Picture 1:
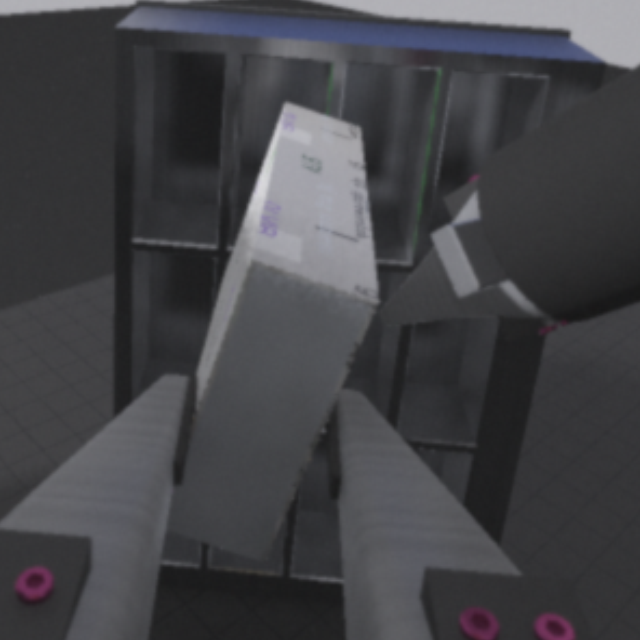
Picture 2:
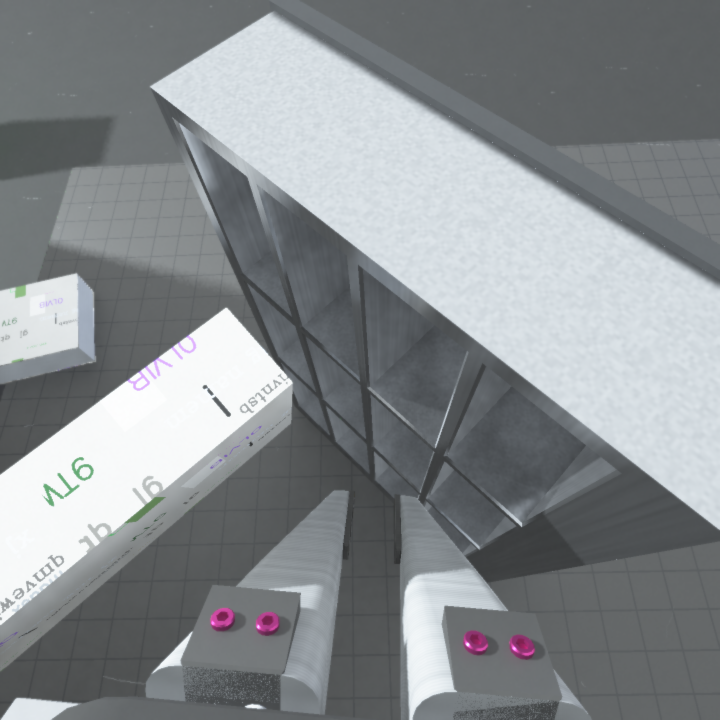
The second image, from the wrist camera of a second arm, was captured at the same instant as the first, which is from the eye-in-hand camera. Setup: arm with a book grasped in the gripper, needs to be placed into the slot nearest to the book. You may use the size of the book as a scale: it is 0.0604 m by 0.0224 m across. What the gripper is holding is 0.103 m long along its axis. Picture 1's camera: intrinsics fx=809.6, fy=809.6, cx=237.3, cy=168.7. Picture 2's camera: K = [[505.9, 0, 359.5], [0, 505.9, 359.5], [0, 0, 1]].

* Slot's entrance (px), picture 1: (278, 159)
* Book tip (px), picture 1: (288, 206)
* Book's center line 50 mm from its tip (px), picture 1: (277, 284)
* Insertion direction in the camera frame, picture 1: [0.07, -0.34, 0.94]
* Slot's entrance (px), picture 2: (317, 300)
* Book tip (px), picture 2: (265, 376)
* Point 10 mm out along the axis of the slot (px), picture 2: (291, 323)
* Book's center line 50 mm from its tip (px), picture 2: (107, 504)
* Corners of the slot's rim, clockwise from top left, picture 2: (259, 187), (344, 255), (358, 379), (301, 327)
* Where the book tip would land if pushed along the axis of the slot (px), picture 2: (329, 320)
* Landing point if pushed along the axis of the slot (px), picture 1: (289, 177)

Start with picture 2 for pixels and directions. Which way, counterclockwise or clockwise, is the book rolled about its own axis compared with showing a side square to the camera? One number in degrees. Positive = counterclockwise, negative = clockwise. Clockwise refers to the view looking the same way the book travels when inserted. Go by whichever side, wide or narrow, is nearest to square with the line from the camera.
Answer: 12

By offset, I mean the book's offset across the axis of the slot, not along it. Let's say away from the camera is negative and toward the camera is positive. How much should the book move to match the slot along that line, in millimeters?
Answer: +3 mm

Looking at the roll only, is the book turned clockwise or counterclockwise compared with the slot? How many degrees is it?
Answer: Clockwise, 14°

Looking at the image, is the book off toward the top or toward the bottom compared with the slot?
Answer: It's off toward the bottom of the image.

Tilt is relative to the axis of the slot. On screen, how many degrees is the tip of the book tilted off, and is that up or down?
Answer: 2°, down

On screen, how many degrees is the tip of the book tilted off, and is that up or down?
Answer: 2°, down

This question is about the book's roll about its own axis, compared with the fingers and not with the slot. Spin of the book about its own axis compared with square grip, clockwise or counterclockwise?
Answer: Clockwise

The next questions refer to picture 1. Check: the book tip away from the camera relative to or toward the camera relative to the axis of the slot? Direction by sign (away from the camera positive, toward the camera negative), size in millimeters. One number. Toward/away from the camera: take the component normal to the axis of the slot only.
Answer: 6

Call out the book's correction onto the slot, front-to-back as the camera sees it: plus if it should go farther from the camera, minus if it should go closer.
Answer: -6 mm
